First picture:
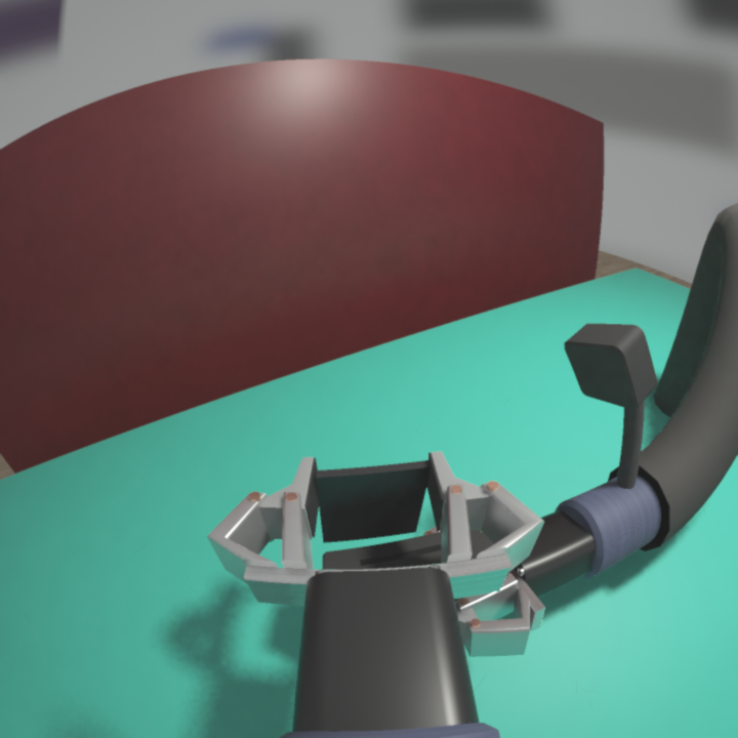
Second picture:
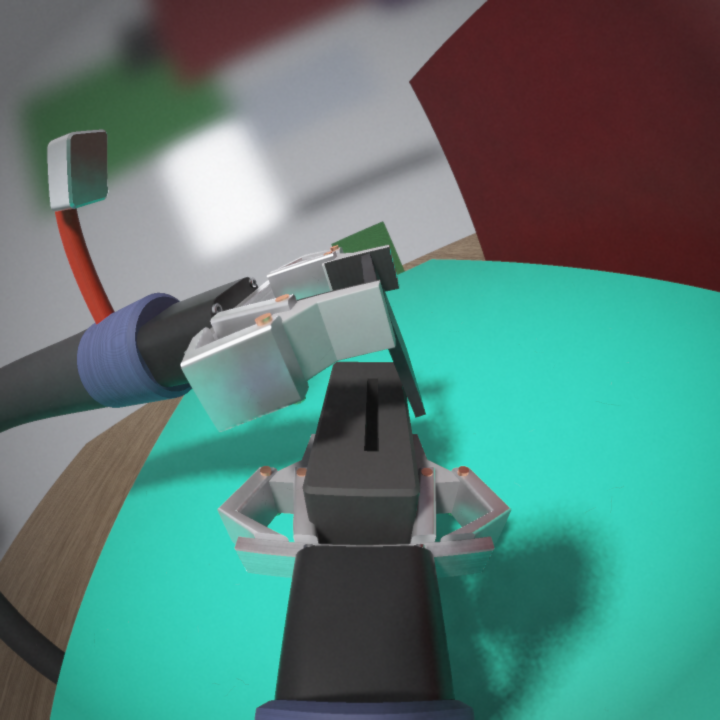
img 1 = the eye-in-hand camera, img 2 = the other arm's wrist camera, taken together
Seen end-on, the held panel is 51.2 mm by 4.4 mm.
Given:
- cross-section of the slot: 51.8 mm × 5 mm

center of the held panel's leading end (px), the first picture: (369, 535)
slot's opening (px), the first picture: (410, 553)
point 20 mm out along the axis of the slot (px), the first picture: (406, 523)
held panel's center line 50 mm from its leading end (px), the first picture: (374, 474)
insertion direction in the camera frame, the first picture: [0.13, 0.98, 0.15]
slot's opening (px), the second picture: (372, 409)
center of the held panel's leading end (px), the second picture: (410, 378)
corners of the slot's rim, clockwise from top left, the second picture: (367, 378), (378, 378), (378, 451), (364, 451)
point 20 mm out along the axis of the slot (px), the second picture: (372, 364)
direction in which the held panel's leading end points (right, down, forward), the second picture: [0.36, 0.78, 0.50]
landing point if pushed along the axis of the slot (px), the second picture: (410, 386)
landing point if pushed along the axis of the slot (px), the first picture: (370, 541)
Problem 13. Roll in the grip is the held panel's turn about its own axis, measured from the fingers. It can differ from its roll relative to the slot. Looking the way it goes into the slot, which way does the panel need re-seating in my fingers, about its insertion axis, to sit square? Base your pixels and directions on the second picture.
Clockwise
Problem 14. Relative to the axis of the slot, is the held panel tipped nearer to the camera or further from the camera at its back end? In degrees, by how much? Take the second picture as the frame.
nearer, 9.4 degrees
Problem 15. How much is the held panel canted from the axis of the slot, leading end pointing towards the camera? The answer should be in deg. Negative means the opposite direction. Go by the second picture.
-9.4
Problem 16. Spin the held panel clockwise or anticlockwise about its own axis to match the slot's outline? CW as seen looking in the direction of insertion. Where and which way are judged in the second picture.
clockwise
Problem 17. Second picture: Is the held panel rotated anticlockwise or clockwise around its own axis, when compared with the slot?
anticlockwise
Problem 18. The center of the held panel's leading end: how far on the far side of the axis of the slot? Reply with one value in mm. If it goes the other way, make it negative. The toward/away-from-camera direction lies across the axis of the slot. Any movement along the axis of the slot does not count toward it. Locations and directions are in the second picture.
+19.6
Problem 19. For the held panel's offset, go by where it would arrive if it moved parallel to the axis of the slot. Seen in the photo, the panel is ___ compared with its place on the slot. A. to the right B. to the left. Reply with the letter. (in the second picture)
A
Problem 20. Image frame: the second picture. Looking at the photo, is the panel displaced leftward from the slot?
No
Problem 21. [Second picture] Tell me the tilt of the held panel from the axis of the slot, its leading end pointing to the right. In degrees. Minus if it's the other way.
+20.5
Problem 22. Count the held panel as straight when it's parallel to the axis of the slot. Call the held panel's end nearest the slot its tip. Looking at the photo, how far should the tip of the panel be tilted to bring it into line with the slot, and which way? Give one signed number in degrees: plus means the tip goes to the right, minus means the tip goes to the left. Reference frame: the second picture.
-20.5°
